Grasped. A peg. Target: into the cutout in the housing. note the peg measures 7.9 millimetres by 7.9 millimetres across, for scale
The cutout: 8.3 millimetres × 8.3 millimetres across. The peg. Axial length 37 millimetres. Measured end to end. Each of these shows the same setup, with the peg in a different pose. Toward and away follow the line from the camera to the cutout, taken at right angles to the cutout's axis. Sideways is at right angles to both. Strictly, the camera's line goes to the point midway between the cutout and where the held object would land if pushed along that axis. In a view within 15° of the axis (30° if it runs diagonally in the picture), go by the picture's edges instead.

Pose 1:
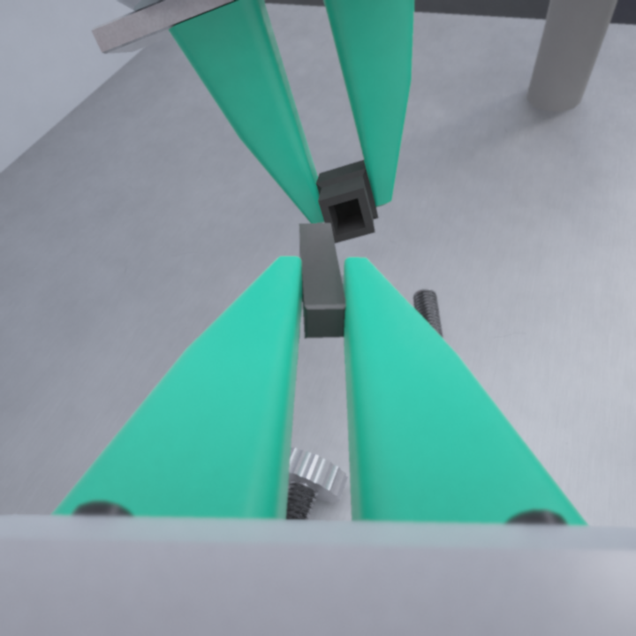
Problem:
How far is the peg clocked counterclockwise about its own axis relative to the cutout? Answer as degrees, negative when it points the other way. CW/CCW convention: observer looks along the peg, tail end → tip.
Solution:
-18

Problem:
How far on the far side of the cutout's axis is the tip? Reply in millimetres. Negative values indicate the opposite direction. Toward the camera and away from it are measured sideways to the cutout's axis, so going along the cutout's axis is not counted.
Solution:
+3.7

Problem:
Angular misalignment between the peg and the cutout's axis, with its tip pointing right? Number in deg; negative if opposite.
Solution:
-8

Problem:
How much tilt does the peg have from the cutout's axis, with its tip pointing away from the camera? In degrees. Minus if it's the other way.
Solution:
-8
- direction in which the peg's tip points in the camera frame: [-0.06, -0.59, 0.81]

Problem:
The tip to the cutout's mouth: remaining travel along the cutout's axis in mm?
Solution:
Hard to tell from nearly end-on: roughly 2 to 16 mm. A side view would settle it.

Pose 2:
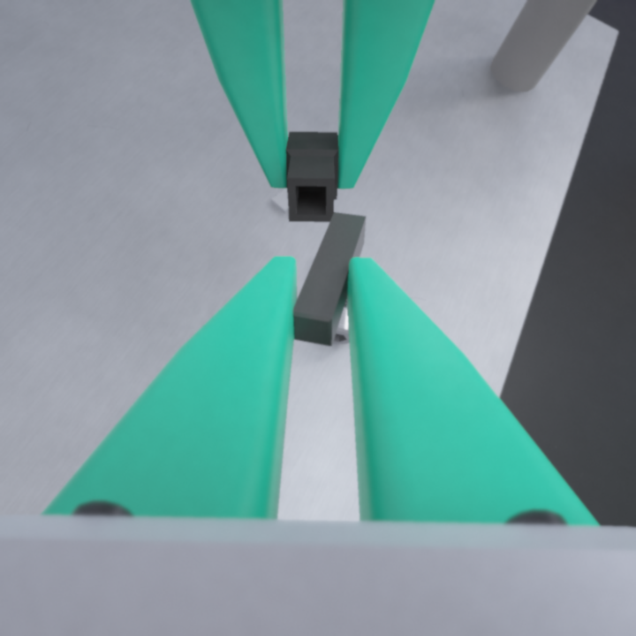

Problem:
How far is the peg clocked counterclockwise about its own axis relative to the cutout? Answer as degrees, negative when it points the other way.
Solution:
0

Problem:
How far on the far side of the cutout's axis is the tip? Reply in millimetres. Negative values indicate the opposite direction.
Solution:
+1.3

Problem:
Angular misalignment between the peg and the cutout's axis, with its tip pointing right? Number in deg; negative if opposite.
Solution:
+14

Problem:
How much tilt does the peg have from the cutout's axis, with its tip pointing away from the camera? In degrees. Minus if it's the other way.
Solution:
-6
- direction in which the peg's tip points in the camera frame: [0.25, -0.68, 0.69]
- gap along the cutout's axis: 13.5 mm

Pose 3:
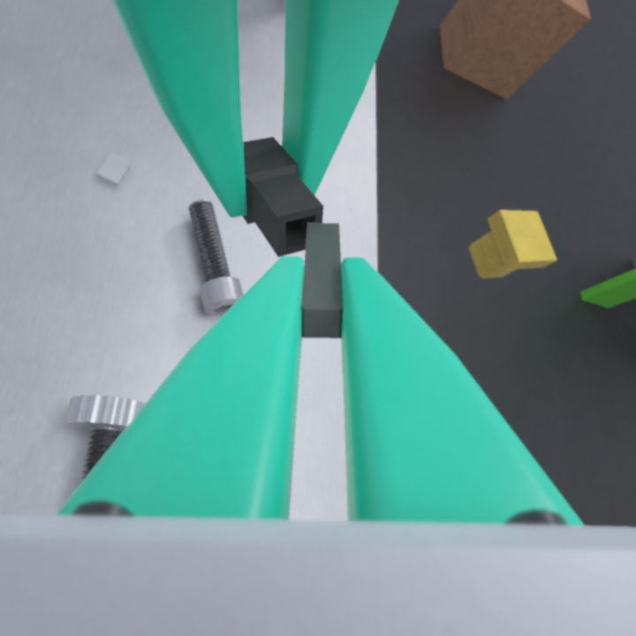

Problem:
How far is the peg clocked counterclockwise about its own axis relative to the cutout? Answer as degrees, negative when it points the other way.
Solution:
0

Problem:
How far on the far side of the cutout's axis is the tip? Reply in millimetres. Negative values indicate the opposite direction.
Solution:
+3.1

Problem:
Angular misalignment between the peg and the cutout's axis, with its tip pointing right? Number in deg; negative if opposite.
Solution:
+17

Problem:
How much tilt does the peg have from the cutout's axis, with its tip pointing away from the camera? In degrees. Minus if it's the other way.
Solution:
+25
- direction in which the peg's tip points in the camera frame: [0.02, -0.59, 0.81]
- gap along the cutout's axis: 3.2 mm

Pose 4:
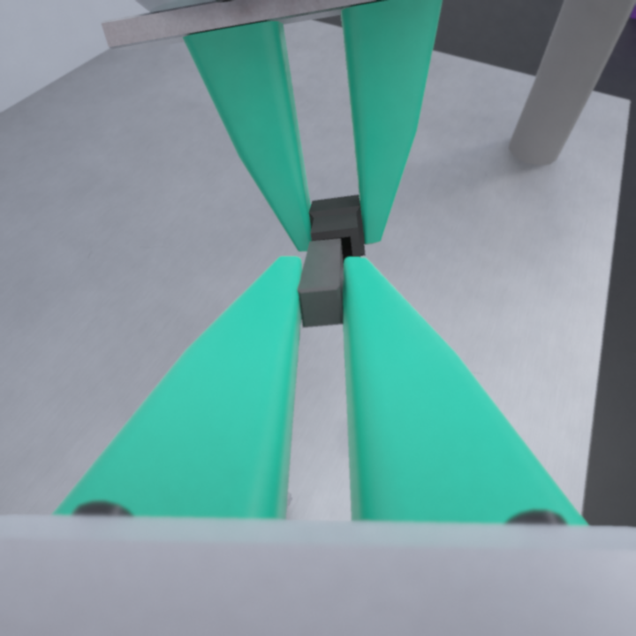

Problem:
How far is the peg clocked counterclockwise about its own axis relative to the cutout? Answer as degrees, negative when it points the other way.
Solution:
-1

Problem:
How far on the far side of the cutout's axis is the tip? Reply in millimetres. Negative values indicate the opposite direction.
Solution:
-0.6

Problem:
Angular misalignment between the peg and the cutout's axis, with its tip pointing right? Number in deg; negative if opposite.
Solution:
0

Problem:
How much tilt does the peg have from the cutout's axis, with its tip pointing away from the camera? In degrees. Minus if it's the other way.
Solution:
+2
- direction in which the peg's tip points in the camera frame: [0.05, -0.40, 0.92]
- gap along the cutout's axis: 3.7 mm

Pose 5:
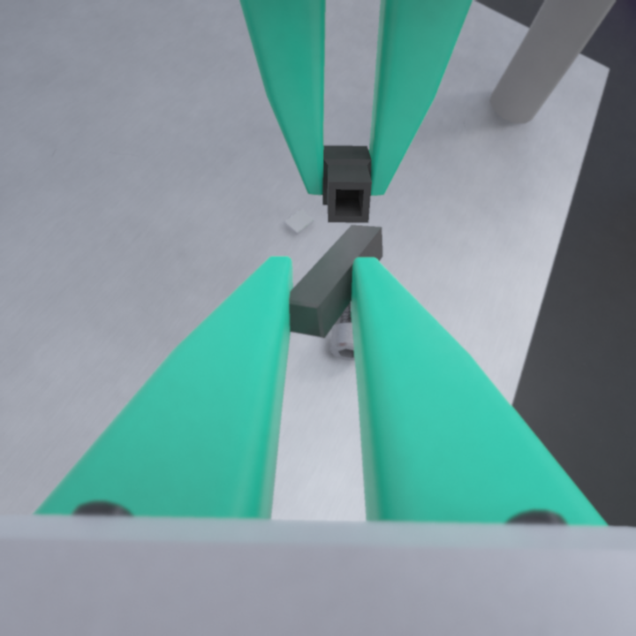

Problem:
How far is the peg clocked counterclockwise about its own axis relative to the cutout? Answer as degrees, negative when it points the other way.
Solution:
+7

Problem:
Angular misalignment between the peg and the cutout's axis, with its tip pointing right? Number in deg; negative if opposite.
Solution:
+24
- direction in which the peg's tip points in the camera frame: [0.42, -0.54, 0.73]
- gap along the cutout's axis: 25.9 mm

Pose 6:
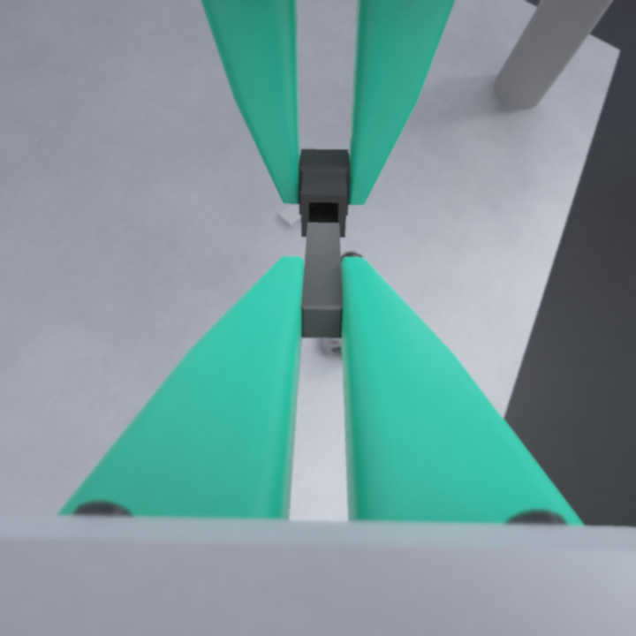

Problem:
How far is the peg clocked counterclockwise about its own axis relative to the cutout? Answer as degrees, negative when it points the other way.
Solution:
0

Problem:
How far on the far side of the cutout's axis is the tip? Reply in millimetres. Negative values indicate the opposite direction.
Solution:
0.0

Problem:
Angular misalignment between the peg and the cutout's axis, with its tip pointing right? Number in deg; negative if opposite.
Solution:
0

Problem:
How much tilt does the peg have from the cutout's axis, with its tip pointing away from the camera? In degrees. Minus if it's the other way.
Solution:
0
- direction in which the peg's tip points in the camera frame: [0.02, -0.59, 0.81]
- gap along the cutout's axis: 12.1 mm

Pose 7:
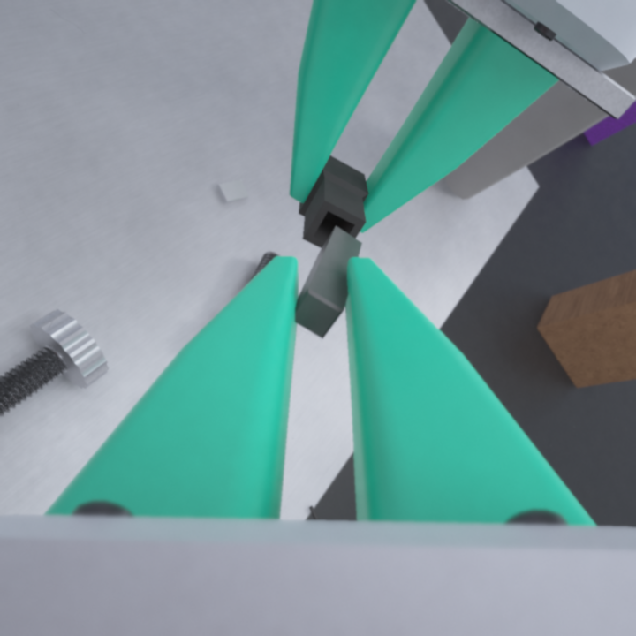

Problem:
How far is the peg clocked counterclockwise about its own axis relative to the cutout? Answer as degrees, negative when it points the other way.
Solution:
-2

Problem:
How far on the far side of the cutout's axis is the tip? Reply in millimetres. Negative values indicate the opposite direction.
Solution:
+1.3

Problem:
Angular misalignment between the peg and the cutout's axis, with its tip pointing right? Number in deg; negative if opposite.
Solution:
+9

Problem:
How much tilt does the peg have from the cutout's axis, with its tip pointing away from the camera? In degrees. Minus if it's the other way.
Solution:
+7
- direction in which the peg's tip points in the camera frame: [0.18, -0.49, 0.86]
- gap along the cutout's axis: 6.5 mm

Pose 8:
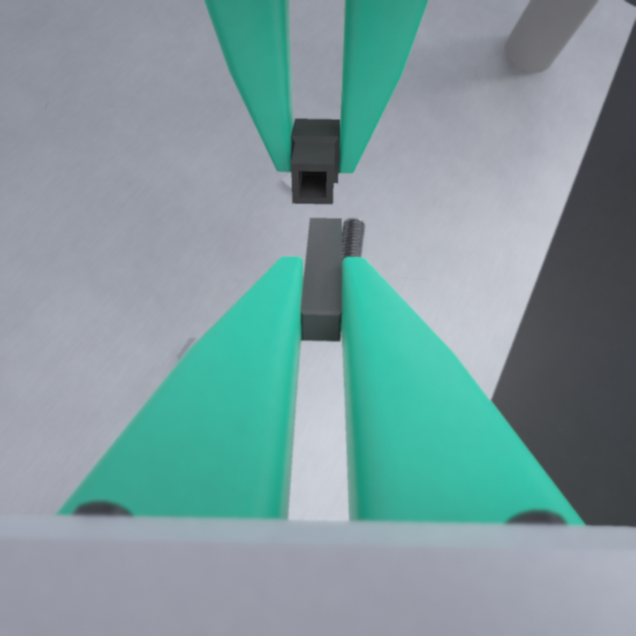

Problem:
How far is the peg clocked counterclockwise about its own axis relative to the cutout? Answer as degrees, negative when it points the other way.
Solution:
0

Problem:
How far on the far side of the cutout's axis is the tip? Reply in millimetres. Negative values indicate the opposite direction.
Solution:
+0.1

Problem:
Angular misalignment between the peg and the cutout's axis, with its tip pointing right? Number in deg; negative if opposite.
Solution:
0

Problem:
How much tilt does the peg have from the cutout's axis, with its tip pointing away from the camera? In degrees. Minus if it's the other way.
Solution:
0
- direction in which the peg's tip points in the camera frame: [0.04, -0.65, 0.76]
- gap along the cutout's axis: 26.2 mm
